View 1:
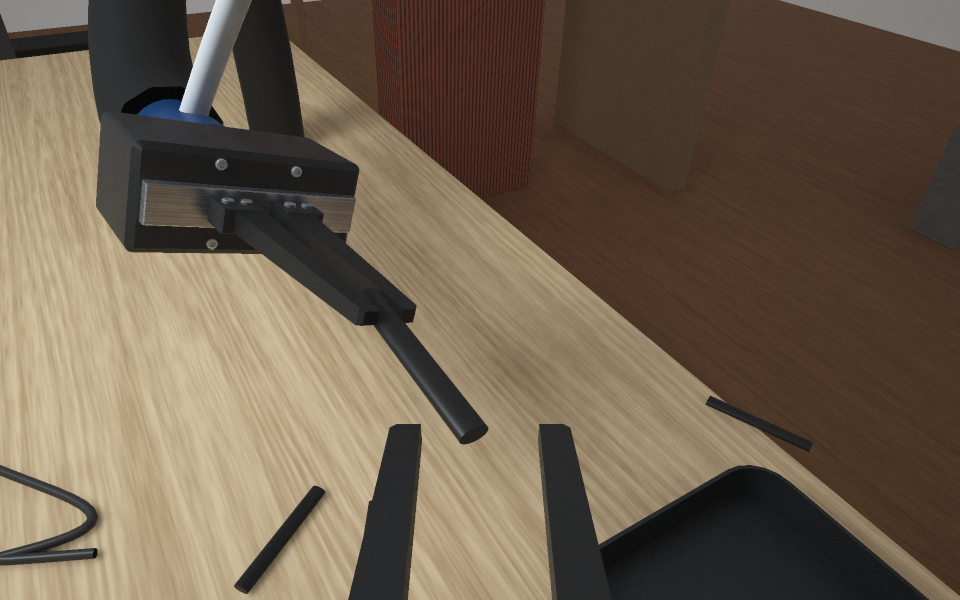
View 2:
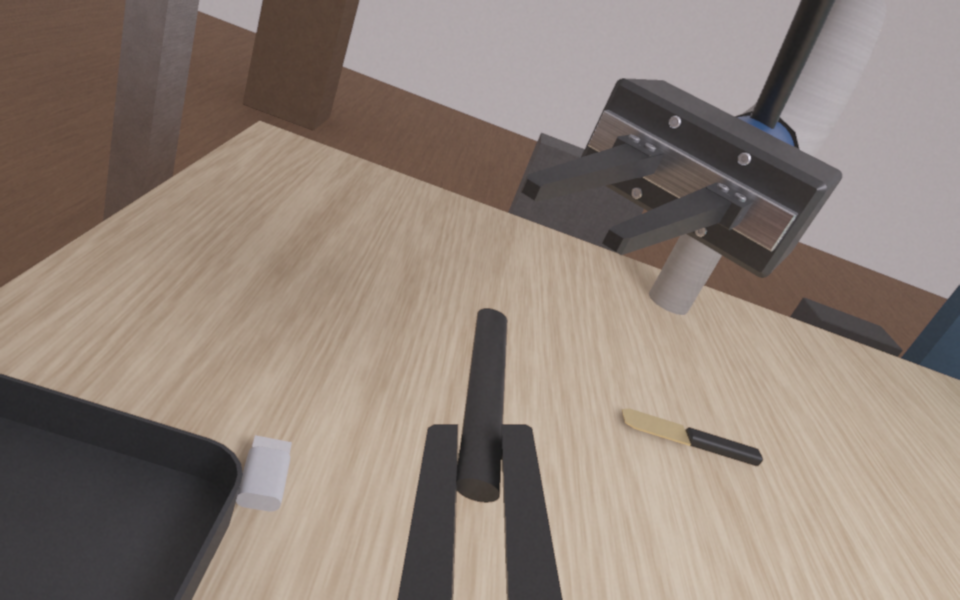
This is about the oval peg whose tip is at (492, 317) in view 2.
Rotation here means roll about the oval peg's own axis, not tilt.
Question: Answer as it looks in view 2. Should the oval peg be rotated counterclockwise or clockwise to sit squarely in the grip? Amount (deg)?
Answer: 20 degrees counterclockwise
